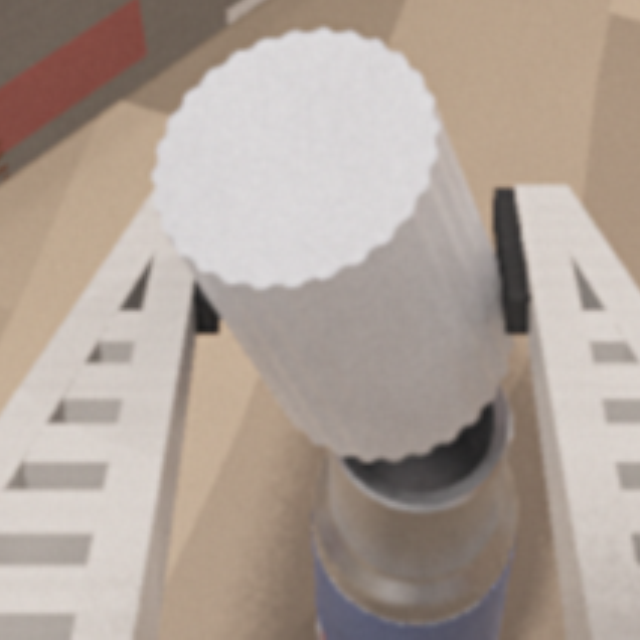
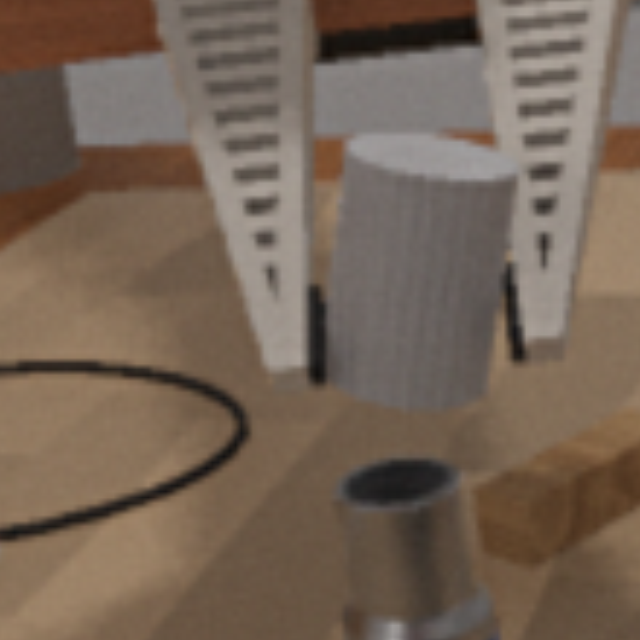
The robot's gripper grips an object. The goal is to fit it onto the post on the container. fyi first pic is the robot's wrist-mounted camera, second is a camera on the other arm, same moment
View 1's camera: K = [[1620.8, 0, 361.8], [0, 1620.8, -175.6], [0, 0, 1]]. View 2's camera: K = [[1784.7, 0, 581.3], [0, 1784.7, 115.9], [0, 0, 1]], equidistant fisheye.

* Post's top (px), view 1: (419, 416)
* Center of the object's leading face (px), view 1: (390, 335)
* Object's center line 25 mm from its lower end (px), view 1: (306, 176)
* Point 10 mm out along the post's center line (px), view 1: (422, 364)
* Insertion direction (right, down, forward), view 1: [0.00, 0.70, 0.71]
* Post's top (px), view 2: (396, 481)
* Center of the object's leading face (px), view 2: (403, 376)
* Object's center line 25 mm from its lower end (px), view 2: (429, 182)
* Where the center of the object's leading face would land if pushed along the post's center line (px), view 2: (418, 480)
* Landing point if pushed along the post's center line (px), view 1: (388, 411)

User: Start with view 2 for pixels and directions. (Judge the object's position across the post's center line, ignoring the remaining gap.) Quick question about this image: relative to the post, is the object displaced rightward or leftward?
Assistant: It's displaced rightward.

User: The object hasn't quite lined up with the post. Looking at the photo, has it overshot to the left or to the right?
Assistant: It has overshot to the right.

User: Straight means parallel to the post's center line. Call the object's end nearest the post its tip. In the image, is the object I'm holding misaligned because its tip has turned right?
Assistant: No

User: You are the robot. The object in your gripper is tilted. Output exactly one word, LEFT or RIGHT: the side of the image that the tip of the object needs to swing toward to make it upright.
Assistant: RIGHT

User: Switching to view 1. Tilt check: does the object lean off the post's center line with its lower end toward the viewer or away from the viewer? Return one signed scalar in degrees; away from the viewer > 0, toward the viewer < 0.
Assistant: 1
